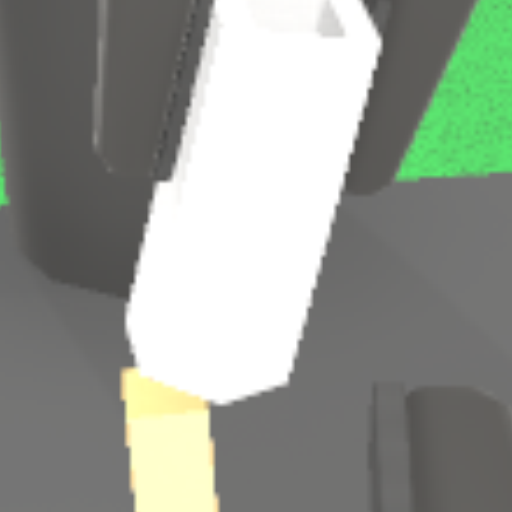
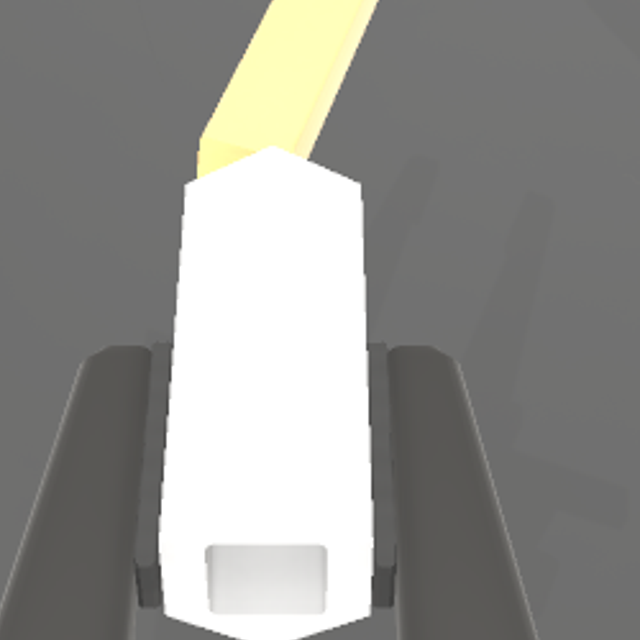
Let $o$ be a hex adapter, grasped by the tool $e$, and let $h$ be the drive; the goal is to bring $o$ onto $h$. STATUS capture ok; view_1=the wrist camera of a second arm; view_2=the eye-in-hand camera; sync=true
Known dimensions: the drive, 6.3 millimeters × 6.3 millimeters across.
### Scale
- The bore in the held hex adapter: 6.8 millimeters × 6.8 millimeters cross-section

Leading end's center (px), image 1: (204, 355)
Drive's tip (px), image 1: (164, 390)
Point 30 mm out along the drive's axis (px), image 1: (133, 56)
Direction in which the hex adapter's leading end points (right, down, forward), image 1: [-0.21, 0.82, 0.54]
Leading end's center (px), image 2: (274, 218)
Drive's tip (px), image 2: (240, 181)
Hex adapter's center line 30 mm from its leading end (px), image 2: (266, 578)
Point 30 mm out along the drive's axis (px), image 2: (84, 505)
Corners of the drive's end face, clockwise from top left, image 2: (200, 135), (288, 159), (278, 226), (194, 202)
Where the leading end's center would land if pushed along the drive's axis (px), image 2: (286, 192)
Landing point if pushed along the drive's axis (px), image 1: (207, 384)
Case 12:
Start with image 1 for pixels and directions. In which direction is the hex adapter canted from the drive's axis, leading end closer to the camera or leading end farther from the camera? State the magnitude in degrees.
Closer, 1.7 degrees
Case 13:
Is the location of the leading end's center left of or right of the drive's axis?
Right
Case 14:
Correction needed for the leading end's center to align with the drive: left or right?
Left
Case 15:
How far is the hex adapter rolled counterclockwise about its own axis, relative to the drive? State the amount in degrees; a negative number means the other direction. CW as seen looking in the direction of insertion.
6.8
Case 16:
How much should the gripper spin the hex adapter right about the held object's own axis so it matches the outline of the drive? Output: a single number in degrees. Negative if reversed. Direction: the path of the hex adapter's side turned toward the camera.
-6.8
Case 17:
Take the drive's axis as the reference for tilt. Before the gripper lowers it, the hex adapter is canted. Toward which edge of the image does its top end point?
Right
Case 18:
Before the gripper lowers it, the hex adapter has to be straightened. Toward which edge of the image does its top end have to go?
Left
